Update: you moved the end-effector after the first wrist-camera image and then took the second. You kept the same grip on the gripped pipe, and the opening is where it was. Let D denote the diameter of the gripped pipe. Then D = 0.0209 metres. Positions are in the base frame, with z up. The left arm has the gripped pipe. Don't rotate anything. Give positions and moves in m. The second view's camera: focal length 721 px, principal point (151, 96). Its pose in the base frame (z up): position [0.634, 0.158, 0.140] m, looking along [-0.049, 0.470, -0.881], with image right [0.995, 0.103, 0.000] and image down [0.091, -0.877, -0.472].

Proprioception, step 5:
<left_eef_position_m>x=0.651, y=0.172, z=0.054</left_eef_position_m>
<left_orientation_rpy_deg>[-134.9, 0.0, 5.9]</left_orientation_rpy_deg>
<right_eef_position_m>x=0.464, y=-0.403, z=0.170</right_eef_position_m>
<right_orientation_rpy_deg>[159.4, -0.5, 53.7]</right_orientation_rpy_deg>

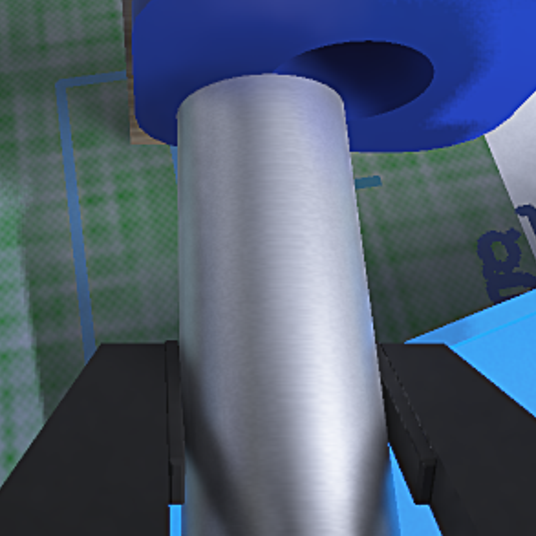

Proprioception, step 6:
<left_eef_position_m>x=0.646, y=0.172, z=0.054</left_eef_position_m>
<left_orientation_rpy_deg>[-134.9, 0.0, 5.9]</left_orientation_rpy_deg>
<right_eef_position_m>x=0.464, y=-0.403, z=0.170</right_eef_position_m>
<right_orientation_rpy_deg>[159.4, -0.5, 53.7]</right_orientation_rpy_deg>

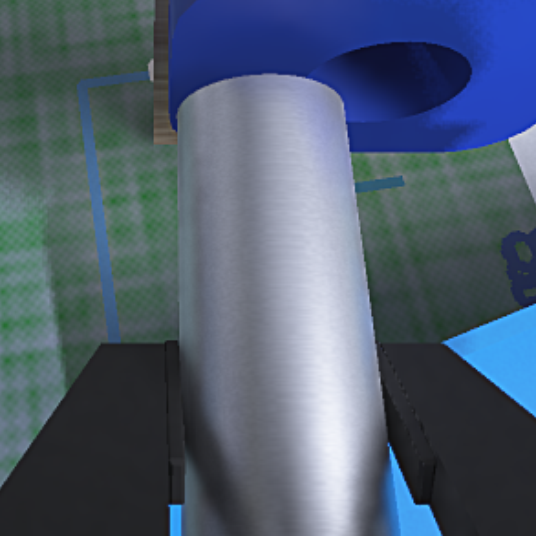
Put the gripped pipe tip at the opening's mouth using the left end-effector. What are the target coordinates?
x=0.662, y=0.178, z=0.053
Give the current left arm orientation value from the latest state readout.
[-134.9, 0.0, 5.9]
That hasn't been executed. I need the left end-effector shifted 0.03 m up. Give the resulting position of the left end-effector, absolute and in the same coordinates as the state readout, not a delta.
x=0.646, y=0.172, z=0.084
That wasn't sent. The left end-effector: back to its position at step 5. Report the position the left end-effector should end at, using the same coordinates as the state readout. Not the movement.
x=0.651, y=0.172, z=0.054
